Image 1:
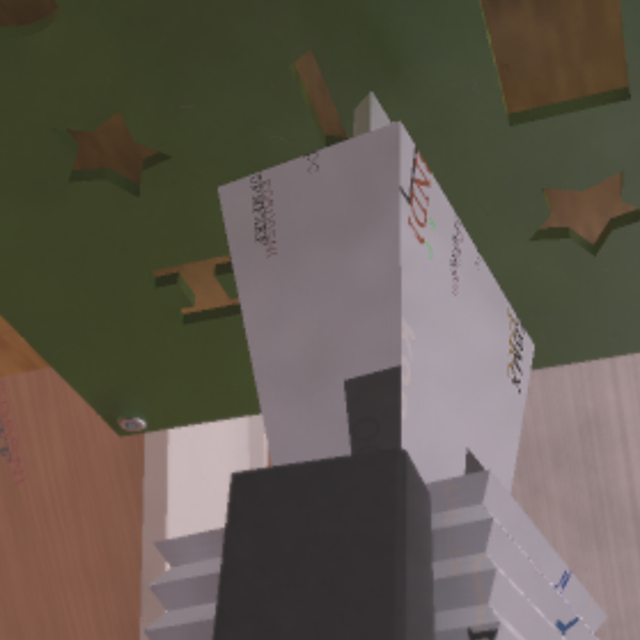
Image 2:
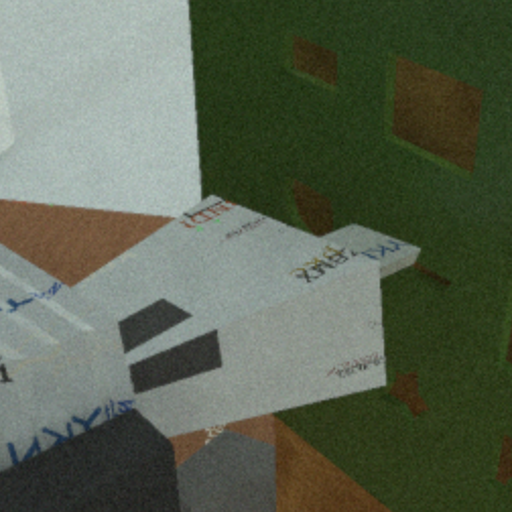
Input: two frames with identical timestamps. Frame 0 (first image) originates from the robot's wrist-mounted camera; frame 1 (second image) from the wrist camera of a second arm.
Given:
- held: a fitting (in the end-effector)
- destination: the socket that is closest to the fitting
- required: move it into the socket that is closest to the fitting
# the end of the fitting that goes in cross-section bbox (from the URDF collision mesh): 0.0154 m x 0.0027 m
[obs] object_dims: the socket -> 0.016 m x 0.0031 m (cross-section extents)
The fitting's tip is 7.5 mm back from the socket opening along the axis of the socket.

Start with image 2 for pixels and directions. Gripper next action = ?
Roll the fitting 9° clockwise, as seen from its tail end. Shift the fitting 5.7 mm down in the image and 5.6 mm away from the camera. Then push it straight in.
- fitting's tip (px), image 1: (389, 140)
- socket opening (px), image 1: (320, 105)
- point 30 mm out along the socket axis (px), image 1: (314, 316)
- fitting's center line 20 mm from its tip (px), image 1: (391, 284)
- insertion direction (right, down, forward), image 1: [0.01, -0.87, 0.49]
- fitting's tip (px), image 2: (387, 243)
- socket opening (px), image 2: (415, 269)
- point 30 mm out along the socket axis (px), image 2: (271, 337)
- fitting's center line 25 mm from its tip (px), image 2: (258, 299)
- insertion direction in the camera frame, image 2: [0.71, -0.36, 0.61]
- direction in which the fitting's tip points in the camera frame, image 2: [0.71, -0.36, 0.61]
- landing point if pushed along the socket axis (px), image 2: (421, 228)
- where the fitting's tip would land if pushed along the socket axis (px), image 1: (388, 92)
